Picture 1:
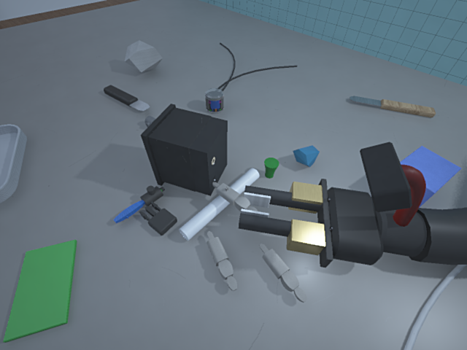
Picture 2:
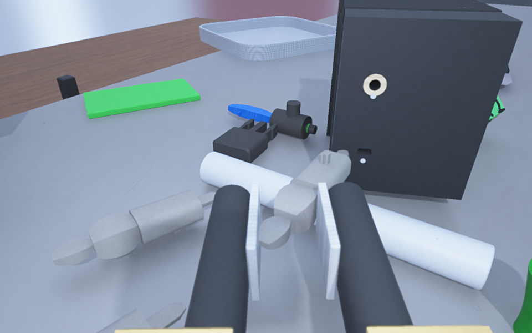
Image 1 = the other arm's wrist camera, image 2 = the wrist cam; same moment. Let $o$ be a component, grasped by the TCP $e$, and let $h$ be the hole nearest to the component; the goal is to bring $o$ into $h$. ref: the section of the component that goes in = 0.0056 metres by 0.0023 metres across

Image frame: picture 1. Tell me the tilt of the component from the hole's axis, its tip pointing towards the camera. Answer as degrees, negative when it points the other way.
-13

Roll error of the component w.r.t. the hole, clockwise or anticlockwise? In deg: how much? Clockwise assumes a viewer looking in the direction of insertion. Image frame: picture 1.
Anticlockwise, 1°

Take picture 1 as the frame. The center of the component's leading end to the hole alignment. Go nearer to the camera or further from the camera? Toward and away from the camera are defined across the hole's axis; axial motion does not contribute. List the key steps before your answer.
Picture 1: tip at (213, 182), hole at (214, 177)
Picture 2: tip at (345, 151), hole at (364, 151)
Let g be the gap along the axis, d the offset away from picture 1's camera, and s the offset downward in picture 1
s ≈ 6.1 mm
In picture 1 it looks 0.1 mm out along the axis: 0.96 g + 0.28 d = 0.1
In picture 2 it looks -0.9 mm out along the axis: 0.48 g + 0.8 d + 0.36 s = -0.9
Solving: g = 1.5 mm, d = -4.8 mm
Answer: Further
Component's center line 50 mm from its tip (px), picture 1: (246, 207)
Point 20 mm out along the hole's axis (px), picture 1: (230, 182)
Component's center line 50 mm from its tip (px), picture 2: (287, 216)
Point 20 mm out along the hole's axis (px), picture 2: (366, 177)
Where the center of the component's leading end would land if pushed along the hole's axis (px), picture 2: (345, 149)
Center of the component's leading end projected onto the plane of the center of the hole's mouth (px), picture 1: (211, 182)
